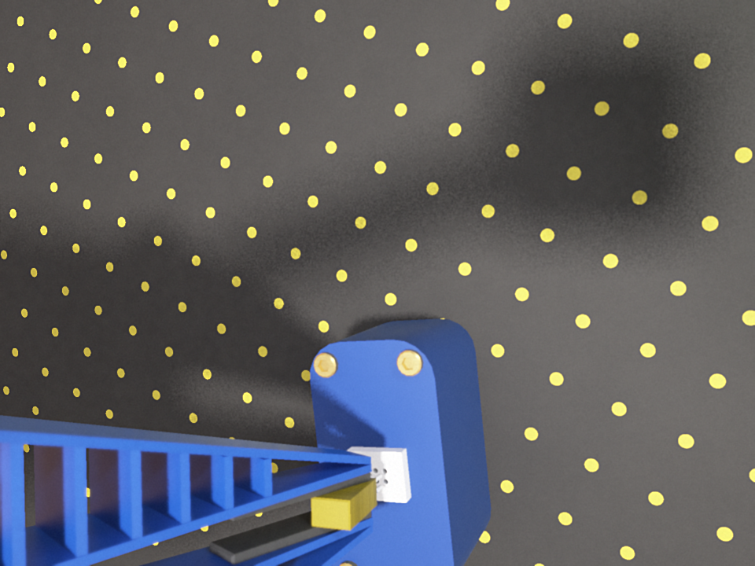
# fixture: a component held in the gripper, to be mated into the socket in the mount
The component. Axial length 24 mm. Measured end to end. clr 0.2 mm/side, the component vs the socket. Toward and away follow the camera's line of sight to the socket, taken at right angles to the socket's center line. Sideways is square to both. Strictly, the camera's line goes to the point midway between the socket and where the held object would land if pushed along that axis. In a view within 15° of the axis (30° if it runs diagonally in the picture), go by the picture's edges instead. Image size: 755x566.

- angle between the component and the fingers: 27°
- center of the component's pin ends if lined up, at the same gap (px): (370, 481)
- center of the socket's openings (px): (375, 476)

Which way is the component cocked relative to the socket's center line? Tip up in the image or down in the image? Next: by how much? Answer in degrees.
down, 1°
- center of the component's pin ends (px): (370, 480)
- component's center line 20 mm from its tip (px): (337, 507)
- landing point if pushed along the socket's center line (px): (375, 475)
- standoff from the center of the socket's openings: 3.2 mm
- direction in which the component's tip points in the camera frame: [0.34, 0.00, 0.94]

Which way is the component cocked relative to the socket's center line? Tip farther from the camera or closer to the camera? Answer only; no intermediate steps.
farther

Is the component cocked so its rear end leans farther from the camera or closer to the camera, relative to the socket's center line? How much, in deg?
closer, 7°
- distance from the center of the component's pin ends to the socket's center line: 0.1 mm
